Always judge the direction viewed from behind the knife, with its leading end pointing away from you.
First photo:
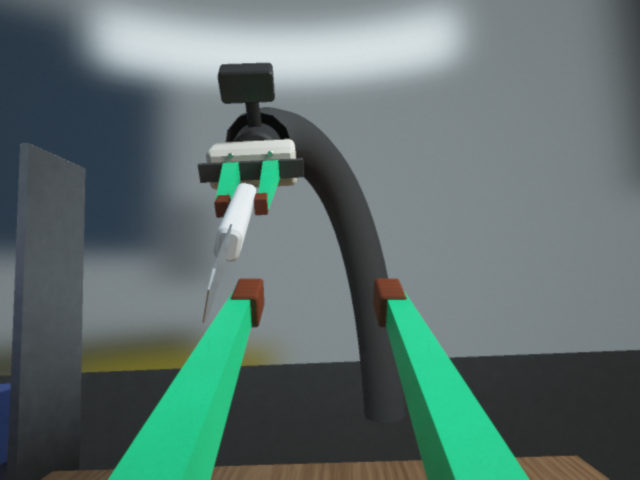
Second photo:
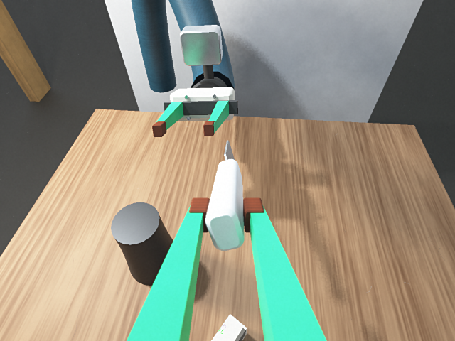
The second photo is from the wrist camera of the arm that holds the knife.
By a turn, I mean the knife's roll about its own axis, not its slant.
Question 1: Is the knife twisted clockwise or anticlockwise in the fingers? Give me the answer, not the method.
anticlockwise
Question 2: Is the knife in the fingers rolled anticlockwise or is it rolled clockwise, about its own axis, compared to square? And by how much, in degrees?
anticlockwise, 16°
